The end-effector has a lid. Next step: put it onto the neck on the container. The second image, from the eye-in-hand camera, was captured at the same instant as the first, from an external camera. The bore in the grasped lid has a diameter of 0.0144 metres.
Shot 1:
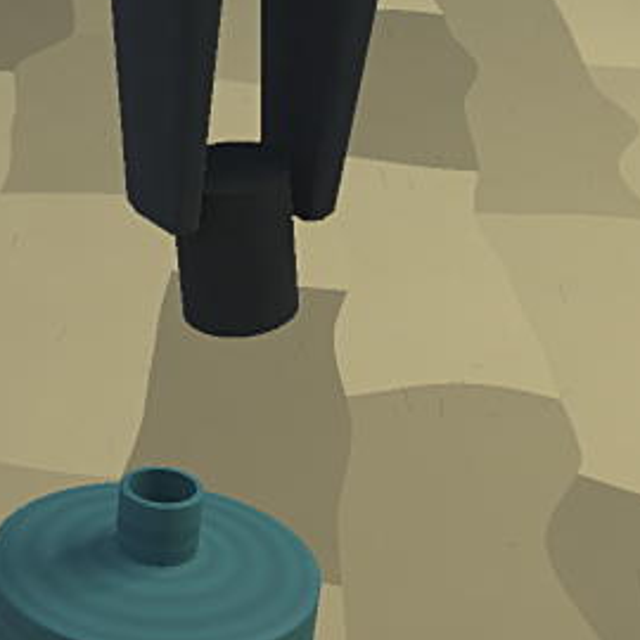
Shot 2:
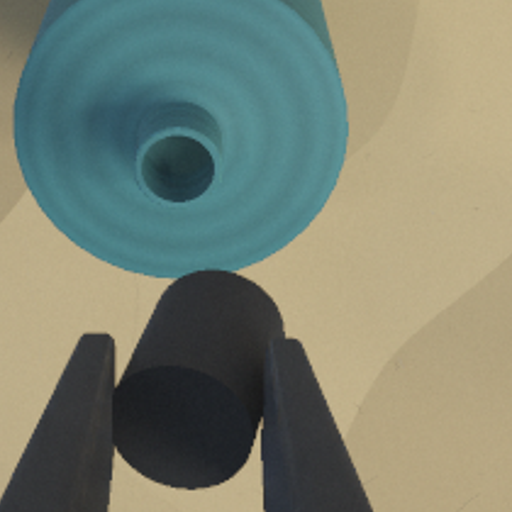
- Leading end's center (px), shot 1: (240, 309)
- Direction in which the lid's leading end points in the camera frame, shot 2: [0.20, -0.44, 0.87]
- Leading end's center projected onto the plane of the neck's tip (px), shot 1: (218, 502)
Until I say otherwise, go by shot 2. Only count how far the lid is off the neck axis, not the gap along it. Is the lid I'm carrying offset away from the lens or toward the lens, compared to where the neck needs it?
It's offset away from the lens.
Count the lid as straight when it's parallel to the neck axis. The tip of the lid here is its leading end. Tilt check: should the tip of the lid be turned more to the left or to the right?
left
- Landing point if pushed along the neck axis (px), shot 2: (218, 214)
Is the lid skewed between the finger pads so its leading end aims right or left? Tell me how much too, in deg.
Right, 11 deg
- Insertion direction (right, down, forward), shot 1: [-0.06, 0.88, 0.47]
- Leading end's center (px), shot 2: (219, 327)
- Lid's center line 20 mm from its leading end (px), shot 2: (187, 408)
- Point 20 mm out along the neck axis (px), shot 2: (174, 227)
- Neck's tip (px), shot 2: (177, 169)
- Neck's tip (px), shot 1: (162, 486)
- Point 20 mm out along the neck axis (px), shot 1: (173, 377)
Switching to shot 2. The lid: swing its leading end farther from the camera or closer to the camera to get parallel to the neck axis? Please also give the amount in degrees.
0 deg
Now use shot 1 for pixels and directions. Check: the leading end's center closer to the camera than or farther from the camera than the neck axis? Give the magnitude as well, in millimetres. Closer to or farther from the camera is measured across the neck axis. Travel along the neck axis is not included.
Closer, 3 mm
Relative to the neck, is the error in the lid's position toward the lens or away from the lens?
Toward the lens
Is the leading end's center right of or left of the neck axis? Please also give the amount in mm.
Right, 9 mm
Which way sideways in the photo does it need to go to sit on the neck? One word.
left
